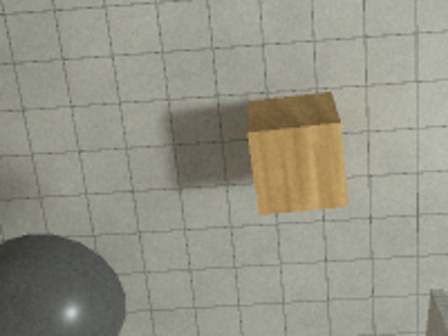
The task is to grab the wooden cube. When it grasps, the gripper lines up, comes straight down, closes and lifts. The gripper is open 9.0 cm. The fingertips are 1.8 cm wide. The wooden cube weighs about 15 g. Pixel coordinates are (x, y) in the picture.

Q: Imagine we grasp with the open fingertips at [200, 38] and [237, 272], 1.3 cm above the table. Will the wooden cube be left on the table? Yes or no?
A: Yes
